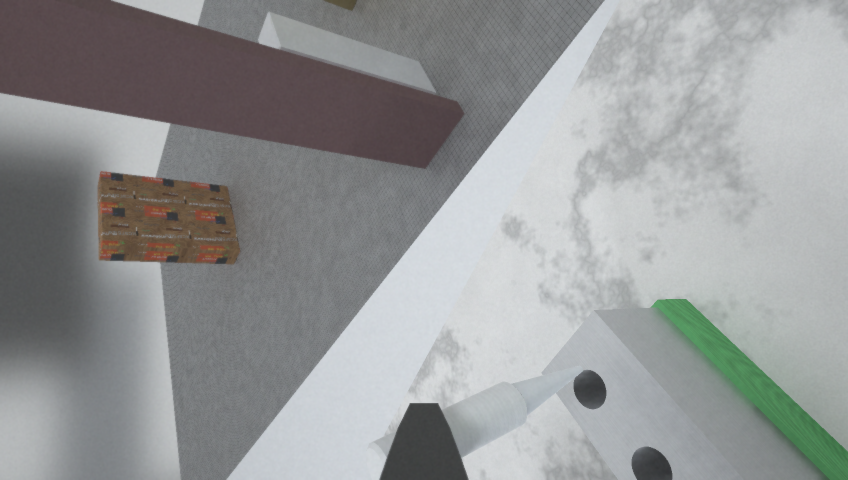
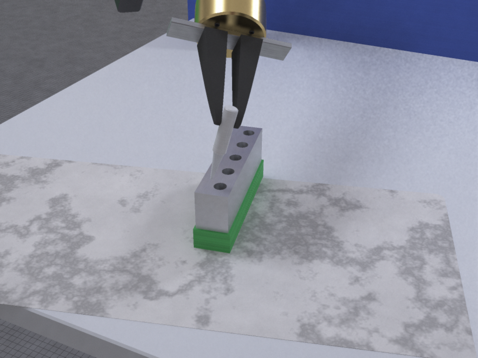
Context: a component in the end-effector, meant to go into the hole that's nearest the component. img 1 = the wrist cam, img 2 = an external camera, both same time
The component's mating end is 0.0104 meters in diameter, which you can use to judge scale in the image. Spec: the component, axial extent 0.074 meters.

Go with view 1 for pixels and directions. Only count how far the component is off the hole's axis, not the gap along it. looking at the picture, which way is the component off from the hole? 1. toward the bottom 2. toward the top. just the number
2

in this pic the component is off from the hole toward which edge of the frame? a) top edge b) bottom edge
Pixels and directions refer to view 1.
a

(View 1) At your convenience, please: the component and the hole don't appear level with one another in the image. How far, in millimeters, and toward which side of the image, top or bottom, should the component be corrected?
Toward the bottom, 6.7 mm

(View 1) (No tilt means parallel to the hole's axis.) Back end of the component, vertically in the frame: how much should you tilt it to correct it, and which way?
12.3°, up

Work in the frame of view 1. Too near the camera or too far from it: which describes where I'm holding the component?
Too near the camera.

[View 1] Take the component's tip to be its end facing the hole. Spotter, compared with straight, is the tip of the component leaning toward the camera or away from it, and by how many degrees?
Toward the camera, 8.9°

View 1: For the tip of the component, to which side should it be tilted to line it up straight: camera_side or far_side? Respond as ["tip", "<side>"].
["tip", "far_side"]
